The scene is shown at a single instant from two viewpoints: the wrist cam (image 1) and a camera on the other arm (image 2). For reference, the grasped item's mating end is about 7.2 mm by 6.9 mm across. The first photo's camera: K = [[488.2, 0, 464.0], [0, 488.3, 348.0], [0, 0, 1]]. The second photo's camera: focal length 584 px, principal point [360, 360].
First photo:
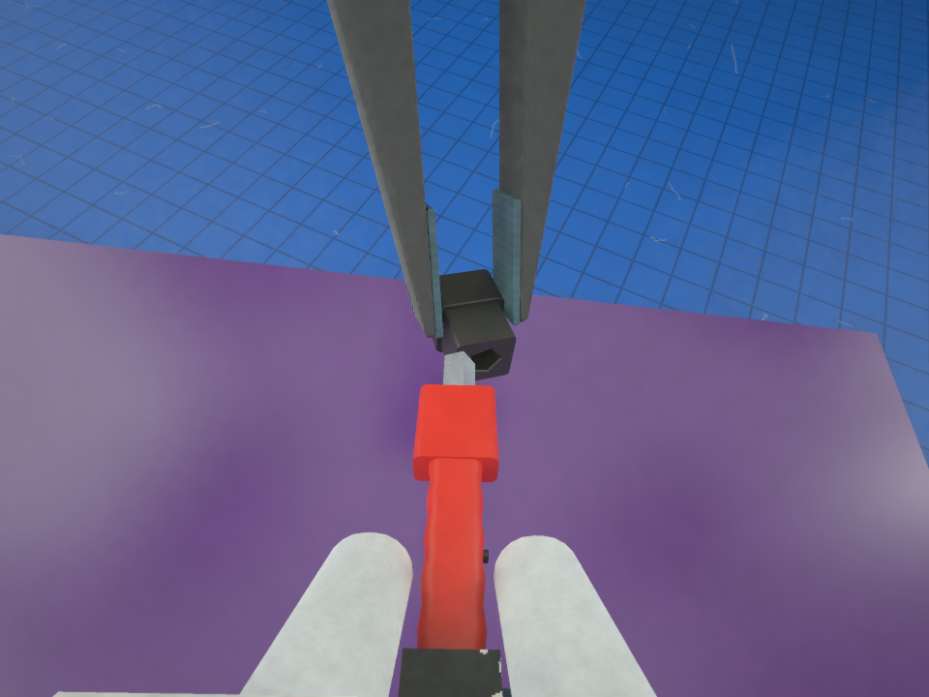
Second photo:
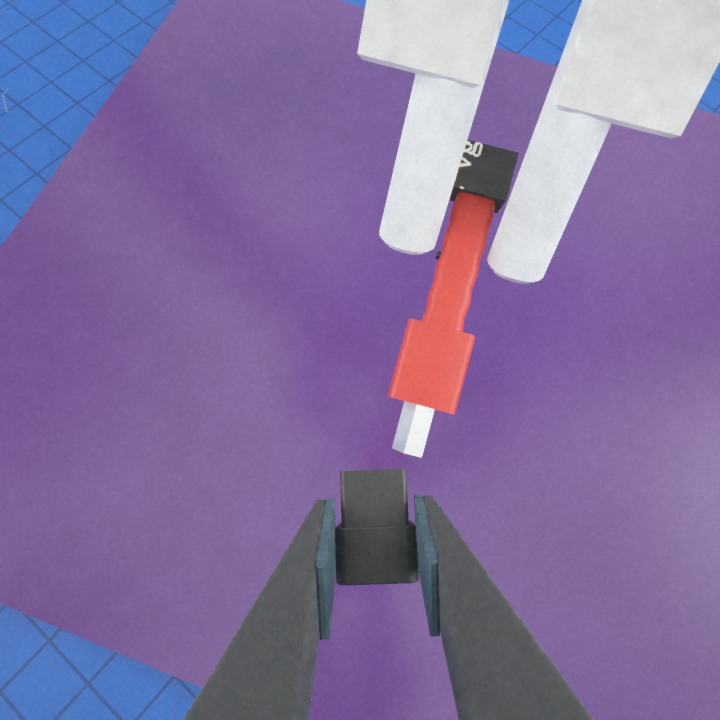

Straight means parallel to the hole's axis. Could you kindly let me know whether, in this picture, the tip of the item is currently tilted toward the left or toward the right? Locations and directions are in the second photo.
The tip is tilted toward the left.
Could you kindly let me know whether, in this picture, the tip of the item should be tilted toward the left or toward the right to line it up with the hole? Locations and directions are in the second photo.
The tip should be tilted toward the right.
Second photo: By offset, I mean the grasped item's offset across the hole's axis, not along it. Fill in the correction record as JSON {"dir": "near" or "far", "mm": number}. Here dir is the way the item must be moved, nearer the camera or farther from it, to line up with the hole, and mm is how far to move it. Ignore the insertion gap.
{"dir": "far", "mm": 6}
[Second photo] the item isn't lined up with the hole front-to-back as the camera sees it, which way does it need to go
back, away from the camera
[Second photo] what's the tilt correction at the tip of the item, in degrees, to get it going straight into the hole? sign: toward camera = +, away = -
+8°
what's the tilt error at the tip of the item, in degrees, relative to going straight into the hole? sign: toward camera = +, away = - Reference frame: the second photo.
-8°
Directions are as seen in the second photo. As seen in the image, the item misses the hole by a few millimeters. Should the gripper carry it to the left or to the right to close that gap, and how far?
To the left, 8 mm
